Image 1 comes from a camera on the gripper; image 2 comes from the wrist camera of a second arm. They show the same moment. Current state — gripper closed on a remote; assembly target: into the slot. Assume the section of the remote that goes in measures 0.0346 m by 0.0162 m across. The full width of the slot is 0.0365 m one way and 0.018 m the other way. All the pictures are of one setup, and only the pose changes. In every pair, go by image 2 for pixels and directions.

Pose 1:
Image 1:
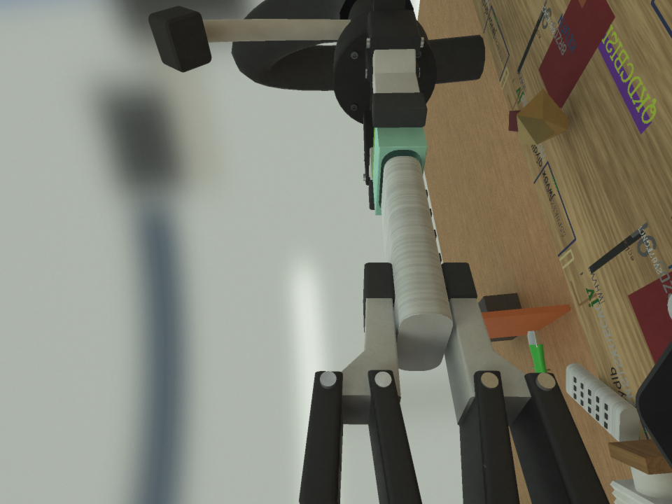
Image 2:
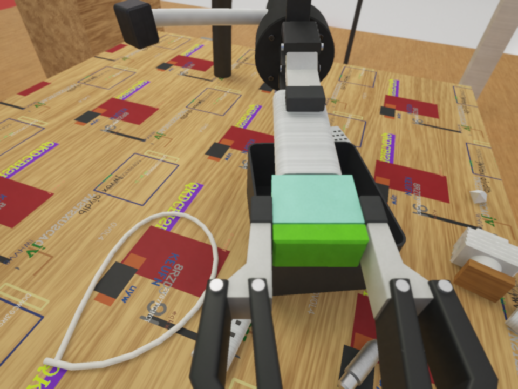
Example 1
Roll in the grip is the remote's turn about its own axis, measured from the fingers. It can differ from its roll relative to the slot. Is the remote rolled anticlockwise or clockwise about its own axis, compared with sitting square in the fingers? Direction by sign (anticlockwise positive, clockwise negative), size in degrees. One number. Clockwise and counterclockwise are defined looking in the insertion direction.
0

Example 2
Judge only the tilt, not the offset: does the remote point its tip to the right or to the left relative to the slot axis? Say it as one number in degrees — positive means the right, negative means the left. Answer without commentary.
0

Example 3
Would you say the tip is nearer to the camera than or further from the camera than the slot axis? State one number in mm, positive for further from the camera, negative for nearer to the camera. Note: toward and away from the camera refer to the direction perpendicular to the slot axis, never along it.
0.0

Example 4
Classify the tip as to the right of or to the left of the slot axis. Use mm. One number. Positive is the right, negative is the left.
0.0

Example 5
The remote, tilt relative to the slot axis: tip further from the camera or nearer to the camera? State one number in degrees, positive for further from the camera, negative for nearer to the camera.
0
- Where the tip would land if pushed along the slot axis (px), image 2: (309, 189)
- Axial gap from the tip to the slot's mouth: 3.5 mm

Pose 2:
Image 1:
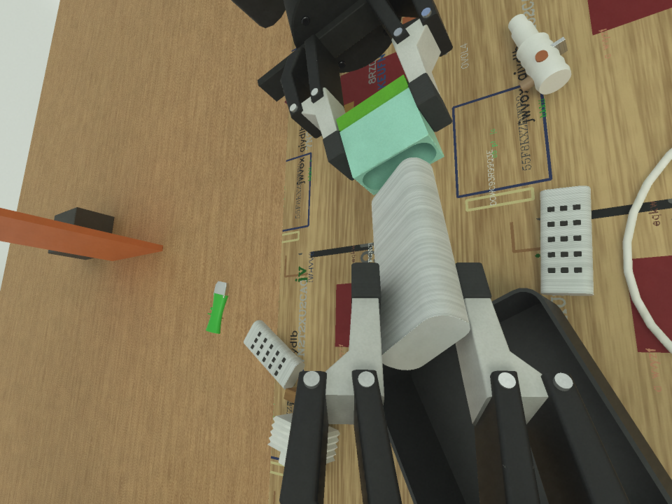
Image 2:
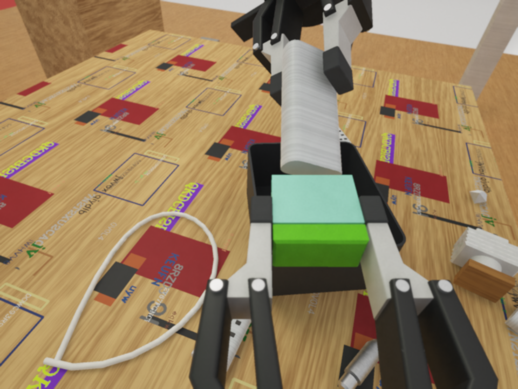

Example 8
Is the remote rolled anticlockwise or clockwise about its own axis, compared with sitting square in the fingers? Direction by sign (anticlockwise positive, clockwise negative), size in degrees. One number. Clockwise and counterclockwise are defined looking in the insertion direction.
-29

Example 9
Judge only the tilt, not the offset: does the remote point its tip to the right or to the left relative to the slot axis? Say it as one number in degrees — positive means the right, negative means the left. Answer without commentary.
-6

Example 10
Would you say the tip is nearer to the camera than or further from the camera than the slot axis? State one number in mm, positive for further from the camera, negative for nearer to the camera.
-0.5

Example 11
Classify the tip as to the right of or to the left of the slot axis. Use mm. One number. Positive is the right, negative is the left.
2.2

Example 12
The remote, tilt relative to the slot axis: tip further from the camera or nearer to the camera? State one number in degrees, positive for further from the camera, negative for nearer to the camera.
20
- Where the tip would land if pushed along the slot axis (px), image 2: (313, 187)
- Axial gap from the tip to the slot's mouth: 11.6 mm

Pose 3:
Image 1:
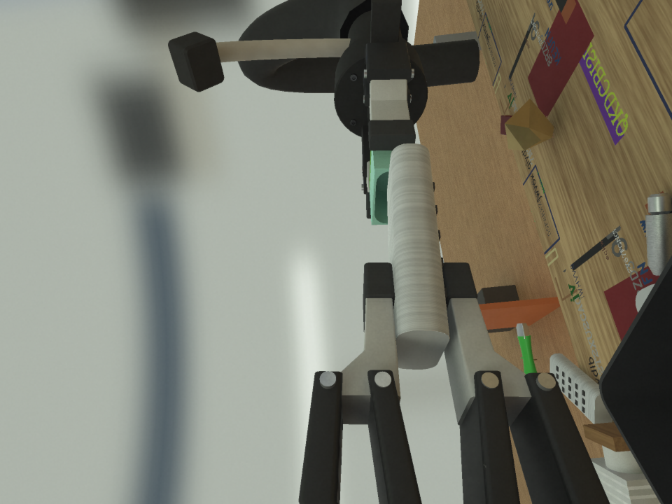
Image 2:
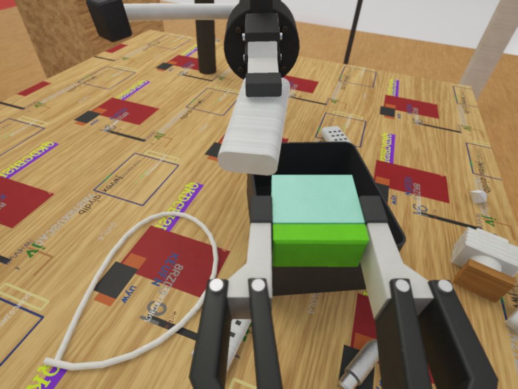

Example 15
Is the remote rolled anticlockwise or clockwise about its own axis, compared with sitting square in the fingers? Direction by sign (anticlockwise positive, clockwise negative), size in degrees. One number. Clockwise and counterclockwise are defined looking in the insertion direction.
0

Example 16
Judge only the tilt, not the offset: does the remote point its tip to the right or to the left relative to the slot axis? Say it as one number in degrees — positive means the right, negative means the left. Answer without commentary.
-8

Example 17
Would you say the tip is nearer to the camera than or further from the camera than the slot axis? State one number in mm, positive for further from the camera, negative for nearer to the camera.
0.8

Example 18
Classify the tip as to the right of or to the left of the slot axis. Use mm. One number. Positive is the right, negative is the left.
-33.2

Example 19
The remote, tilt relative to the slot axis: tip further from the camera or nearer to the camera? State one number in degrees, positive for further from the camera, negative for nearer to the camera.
2
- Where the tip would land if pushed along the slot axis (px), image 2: (245, 192)
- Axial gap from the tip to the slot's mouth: 22.5 mm

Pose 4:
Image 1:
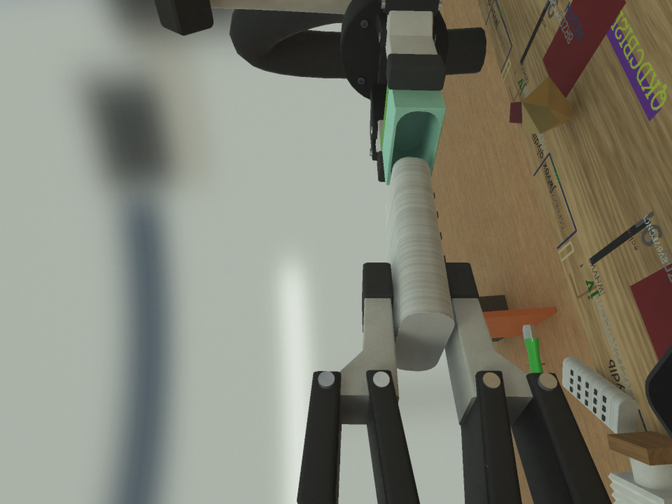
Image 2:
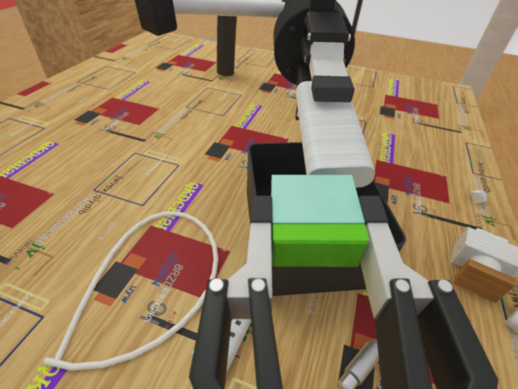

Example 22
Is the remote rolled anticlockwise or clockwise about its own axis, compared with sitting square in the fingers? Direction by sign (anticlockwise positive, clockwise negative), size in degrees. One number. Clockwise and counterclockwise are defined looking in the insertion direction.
-5

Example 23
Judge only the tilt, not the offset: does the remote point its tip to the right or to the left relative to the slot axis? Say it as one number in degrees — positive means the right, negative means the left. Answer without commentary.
0

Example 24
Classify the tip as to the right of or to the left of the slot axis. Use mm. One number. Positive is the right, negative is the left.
16.7

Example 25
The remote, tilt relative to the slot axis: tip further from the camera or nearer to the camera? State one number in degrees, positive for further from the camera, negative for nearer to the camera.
3
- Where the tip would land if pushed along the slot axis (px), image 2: (342, 186)
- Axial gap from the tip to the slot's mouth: 6.4 mm

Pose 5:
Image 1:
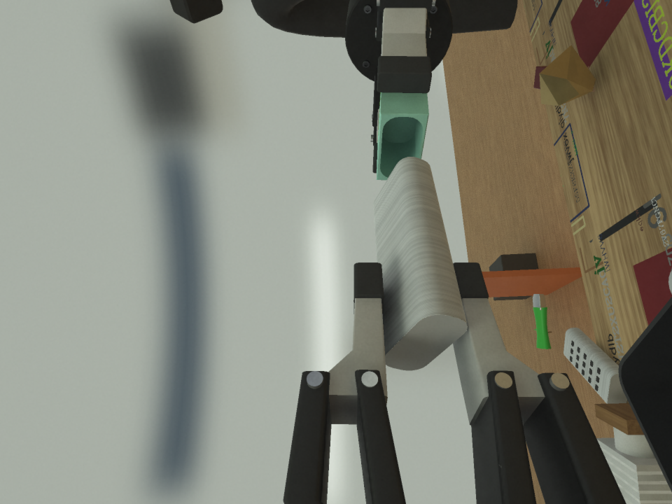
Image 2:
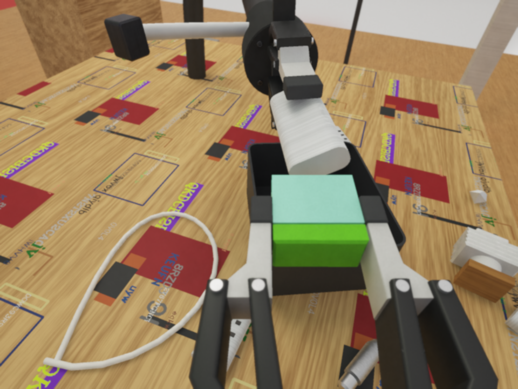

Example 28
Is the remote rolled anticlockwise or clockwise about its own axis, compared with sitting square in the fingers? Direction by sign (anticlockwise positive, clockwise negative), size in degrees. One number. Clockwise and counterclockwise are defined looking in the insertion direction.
-24

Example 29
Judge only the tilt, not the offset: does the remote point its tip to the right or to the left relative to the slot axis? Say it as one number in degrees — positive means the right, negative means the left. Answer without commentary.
7

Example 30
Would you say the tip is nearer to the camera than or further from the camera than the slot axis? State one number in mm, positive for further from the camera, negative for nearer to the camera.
2.2

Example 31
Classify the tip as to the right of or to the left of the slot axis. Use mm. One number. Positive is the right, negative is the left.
6.9

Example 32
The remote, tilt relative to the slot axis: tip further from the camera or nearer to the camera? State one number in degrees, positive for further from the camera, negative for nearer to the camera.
-2
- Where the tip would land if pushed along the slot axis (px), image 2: (323, 189)
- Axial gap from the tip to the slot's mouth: 17.9 mm

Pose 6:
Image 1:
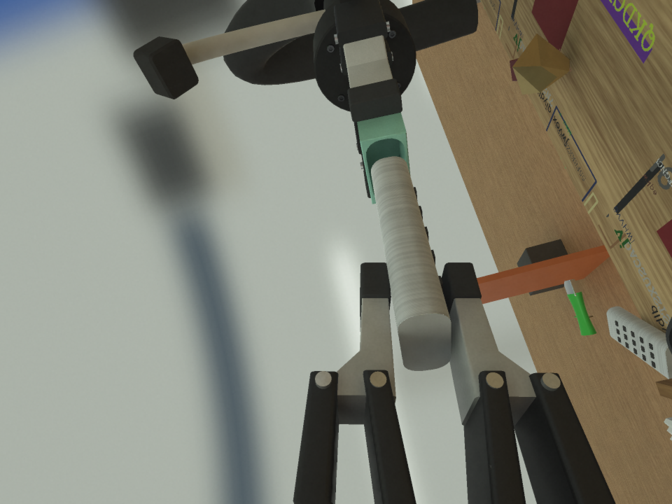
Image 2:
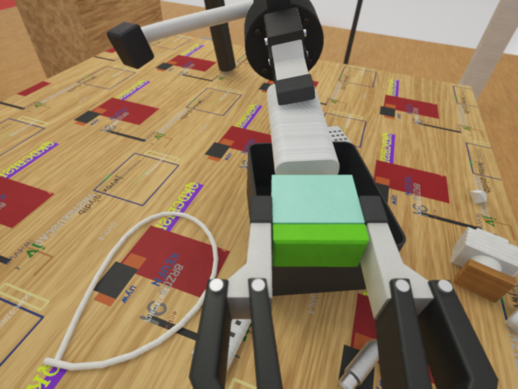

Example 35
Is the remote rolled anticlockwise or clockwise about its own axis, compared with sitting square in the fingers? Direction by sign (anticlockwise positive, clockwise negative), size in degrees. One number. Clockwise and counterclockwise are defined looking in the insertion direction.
10

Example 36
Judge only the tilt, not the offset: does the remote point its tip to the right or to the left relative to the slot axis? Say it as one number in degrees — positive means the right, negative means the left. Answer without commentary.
3

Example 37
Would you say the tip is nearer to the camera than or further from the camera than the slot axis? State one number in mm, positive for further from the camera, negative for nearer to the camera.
-0.1

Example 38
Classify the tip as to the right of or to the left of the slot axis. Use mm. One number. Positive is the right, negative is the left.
0.0
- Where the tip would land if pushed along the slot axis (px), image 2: (309, 188)
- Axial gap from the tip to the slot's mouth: 12.9 mm
